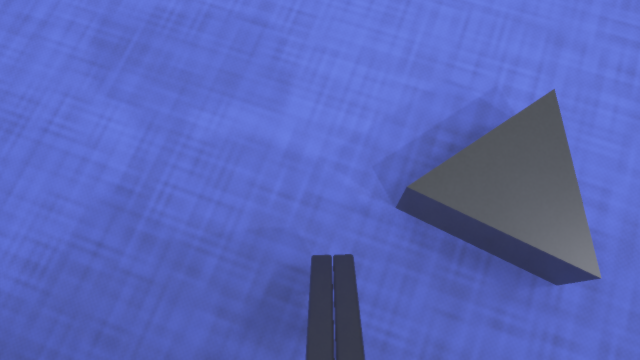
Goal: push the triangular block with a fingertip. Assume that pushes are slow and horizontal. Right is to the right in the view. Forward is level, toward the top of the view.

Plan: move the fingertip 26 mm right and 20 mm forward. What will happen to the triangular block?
It slides, and turns clockwise by about 20° (seen from above).

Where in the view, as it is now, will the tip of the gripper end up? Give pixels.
(436, 198)

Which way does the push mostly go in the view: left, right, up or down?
right

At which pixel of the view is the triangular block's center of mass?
(503, 192)
